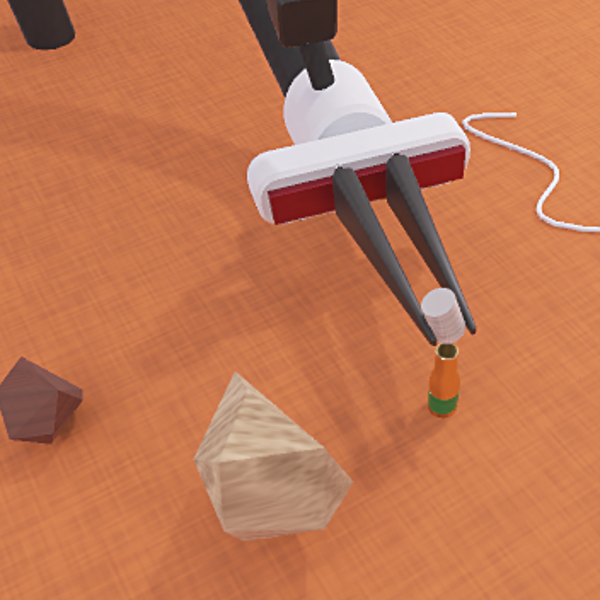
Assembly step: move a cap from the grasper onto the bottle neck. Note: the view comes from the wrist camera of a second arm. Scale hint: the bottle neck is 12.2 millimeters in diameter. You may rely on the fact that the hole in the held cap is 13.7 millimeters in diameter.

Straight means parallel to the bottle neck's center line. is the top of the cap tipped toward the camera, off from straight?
yes
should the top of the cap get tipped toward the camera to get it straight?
no
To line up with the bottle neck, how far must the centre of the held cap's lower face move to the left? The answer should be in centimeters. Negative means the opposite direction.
0.03
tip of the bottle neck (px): [447, 350]
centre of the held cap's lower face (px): [449, 330]
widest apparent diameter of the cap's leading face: 34 px
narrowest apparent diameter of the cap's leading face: 26 px
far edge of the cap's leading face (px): [450, 316]
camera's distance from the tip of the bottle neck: 34.2 cm
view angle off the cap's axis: 41 deg
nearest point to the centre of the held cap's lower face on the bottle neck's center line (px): [448, 332]
